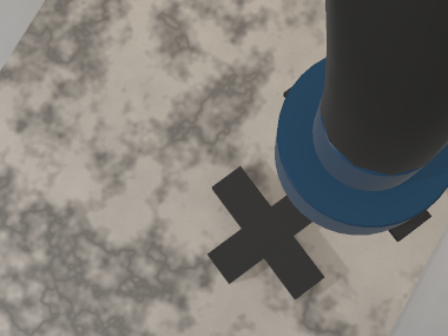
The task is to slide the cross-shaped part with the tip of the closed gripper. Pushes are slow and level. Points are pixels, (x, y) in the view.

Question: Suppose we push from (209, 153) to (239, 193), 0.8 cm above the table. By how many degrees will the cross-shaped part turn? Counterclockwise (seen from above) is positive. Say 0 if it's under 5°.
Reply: 0
